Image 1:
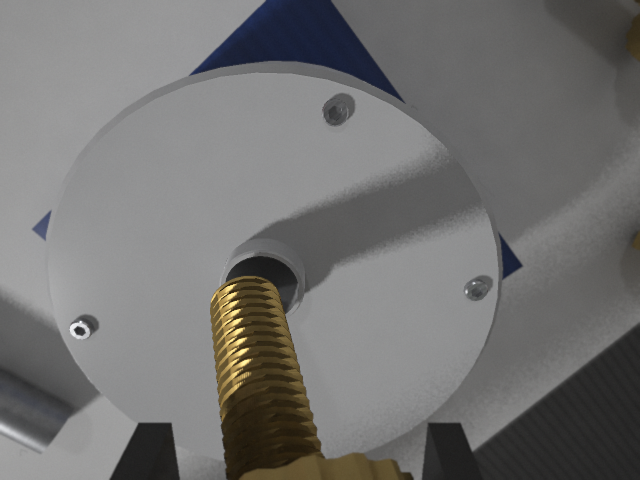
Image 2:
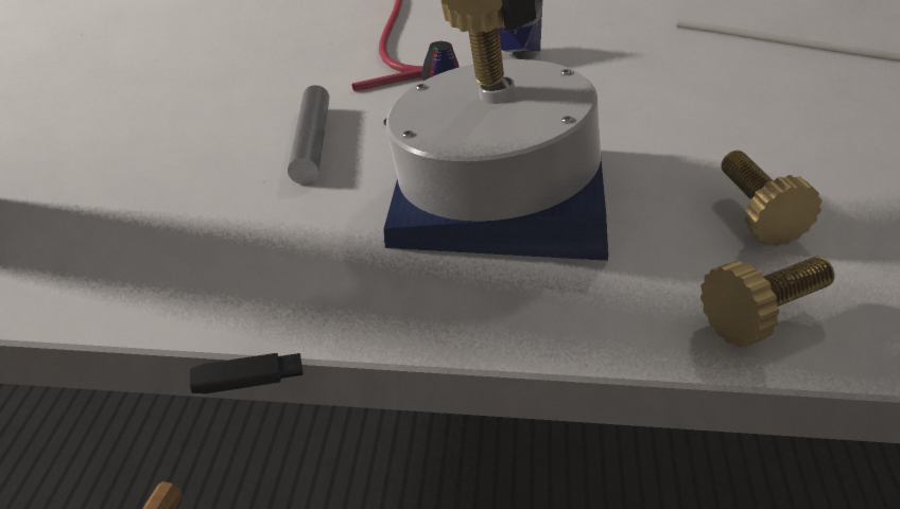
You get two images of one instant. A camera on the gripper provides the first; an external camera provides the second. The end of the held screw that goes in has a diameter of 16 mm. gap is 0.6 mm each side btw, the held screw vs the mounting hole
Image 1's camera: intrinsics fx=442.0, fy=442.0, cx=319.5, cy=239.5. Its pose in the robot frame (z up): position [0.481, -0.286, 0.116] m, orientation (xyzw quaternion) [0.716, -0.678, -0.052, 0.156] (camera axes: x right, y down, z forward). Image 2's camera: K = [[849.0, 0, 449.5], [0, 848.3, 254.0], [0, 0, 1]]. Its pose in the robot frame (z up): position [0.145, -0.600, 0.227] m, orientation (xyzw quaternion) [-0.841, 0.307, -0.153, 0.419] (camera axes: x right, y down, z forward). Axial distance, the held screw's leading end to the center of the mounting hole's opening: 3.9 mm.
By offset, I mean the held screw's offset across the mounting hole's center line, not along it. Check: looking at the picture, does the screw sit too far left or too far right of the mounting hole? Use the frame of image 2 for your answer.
Too far left

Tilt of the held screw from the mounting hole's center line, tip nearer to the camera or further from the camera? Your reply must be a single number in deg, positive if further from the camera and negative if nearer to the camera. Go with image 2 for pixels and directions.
19

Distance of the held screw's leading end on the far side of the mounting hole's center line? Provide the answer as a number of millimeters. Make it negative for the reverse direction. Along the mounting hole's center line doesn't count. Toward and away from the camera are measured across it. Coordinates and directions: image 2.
1.9

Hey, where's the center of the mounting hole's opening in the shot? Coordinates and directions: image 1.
(261, 289)

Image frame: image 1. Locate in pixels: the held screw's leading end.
(245, 301)

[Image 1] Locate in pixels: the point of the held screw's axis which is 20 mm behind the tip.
(258, 372)

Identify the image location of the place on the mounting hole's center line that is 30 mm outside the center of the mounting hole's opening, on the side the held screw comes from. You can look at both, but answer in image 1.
(244, 376)

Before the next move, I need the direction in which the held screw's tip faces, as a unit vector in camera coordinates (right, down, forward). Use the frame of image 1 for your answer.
[-0.26, -0.57, 0.78]

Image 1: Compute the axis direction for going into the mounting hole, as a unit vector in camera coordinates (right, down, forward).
[-0.02, -0.39, 0.92]

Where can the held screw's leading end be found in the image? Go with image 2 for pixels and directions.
(489, 76)

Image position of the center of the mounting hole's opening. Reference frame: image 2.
(496, 83)

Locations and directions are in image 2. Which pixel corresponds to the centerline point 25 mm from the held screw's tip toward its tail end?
(485, 41)

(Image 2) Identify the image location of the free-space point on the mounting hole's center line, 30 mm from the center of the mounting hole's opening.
(489, 32)

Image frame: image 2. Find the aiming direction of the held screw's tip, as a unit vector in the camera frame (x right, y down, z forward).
[0.14, 0.56, 0.82]

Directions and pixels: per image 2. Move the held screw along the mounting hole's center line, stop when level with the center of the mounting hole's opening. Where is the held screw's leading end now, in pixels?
(490, 83)

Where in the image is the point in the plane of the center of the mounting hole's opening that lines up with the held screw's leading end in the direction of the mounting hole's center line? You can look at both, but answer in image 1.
(247, 292)

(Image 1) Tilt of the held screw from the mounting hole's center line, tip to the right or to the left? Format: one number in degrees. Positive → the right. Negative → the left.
-17

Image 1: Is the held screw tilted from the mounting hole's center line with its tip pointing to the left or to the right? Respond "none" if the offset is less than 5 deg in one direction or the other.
Left
